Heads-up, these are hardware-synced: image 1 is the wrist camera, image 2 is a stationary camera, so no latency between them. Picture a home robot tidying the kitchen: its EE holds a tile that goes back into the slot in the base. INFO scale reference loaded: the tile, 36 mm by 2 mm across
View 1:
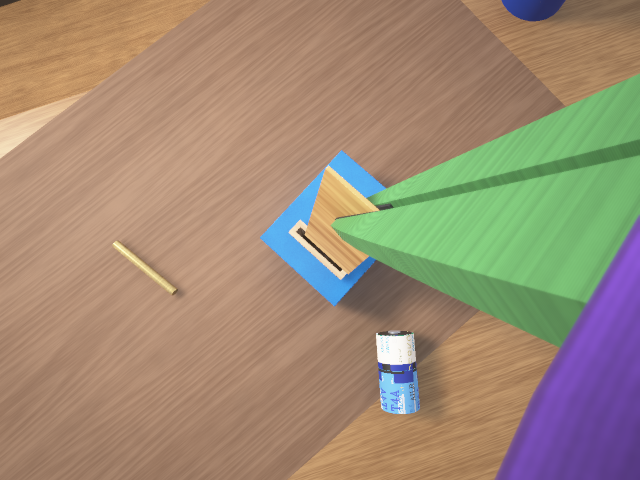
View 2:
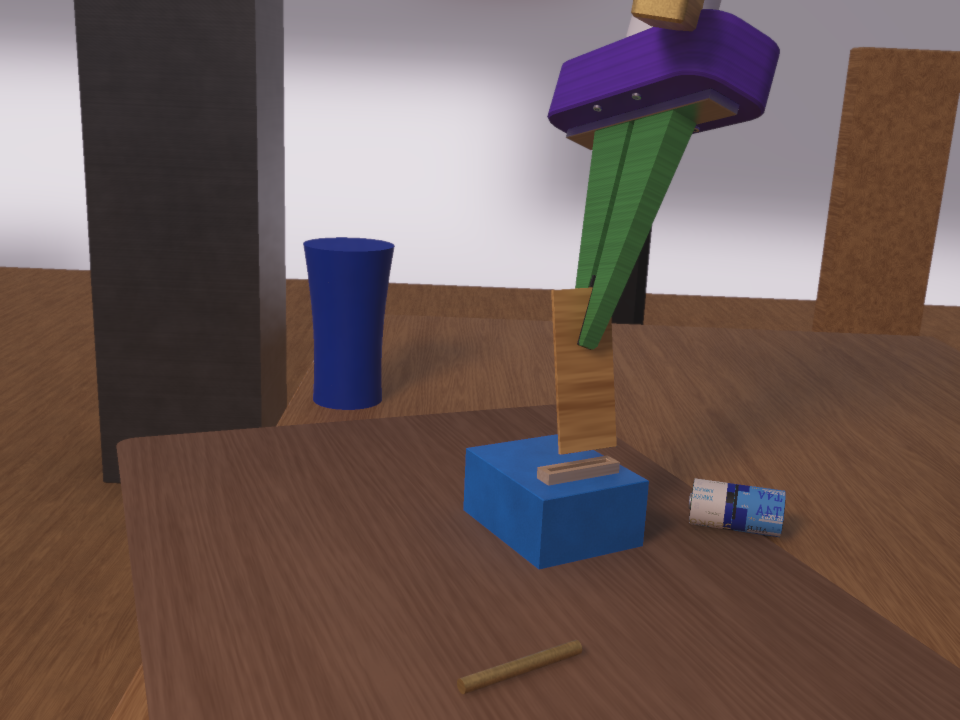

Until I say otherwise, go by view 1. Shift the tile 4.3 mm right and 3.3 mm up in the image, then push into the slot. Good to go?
No. That move goes the wrong way. Swing the tile's upper end 9° left and 9° down in the image, pivoting on its bottom. Shift the tile 4.3 mm left and 3.3 mm up in the image. Then push it straight in.
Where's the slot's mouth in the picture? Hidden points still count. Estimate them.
(320, 249)
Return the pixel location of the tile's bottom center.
(327, 253)
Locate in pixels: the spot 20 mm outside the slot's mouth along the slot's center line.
(319, 245)
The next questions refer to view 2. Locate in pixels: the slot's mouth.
(579, 464)
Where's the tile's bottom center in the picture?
(588, 450)
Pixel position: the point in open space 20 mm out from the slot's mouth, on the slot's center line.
(581, 429)
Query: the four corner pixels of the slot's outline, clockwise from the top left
(546, 468), (606, 458), (610, 461), (551, 471)
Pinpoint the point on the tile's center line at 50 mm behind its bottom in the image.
(584, 356)
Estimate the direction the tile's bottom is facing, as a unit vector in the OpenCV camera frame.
[0.05, 1.00, 0.08]
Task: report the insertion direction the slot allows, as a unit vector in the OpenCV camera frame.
[-0.04, 0.96, 0.27]
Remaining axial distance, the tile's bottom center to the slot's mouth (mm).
7.1 mm
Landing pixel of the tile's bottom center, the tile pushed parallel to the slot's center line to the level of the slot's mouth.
(587, 462)
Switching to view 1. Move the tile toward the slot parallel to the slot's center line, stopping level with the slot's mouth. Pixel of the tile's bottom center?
(327, 254)
